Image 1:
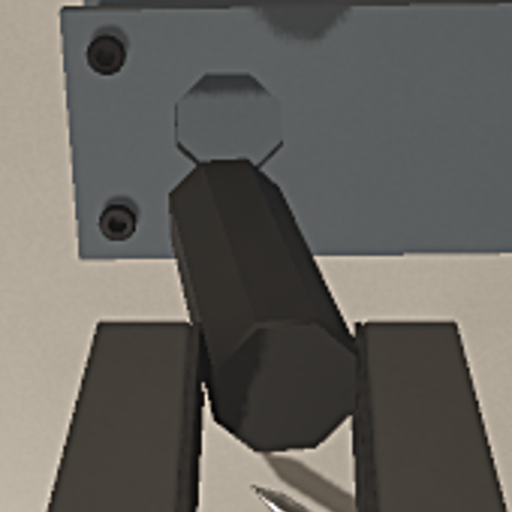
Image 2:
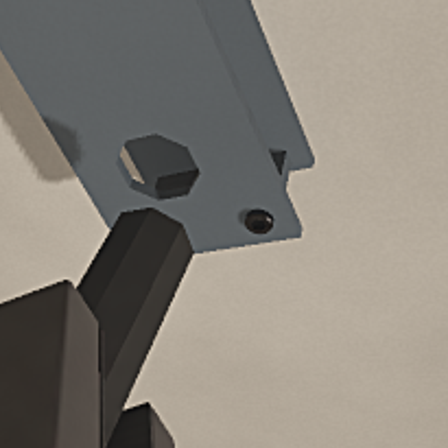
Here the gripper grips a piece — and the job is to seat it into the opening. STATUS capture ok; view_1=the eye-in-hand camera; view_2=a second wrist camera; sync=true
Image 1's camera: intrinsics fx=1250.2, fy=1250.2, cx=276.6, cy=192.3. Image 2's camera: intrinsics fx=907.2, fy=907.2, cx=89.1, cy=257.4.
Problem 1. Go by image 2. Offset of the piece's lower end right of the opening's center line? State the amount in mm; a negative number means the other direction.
+3.0

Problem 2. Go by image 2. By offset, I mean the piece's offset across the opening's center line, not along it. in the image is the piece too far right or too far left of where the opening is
too far right

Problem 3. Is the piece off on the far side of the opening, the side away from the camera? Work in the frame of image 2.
No

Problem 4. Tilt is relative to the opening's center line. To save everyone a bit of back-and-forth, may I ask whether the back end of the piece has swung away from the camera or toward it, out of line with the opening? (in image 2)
Toward

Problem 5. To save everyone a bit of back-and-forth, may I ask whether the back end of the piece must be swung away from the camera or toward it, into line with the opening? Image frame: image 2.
Away
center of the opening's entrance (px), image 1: (228, 125)
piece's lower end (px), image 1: (224, 210)
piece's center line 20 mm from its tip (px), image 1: (250, 285)
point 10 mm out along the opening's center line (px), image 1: (225, 151)
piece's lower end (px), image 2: (151, 242)
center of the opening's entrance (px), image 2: (157, 168)
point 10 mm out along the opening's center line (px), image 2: (143, 207)
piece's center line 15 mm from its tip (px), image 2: (120, 302)
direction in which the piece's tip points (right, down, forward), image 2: [0.35, -0.57, 0.74]
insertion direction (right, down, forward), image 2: [0.27, -0.70, 0.66]
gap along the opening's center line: 19.1 mm
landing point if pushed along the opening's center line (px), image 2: (178, 163)
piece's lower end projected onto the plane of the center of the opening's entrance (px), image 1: (230, 154)

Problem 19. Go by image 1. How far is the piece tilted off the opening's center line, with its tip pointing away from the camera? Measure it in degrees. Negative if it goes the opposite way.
+1

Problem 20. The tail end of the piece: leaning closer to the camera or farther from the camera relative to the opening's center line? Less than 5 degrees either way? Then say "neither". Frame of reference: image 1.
neither
